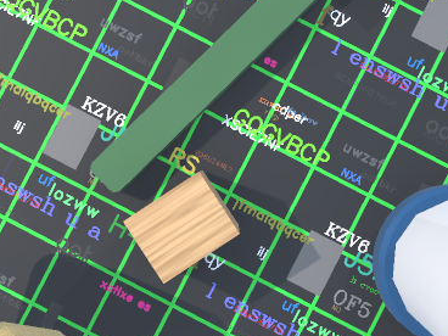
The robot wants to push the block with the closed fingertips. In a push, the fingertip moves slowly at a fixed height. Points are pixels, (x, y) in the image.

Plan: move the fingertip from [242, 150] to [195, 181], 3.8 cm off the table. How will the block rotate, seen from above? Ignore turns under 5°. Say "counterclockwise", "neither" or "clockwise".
counterclockwise
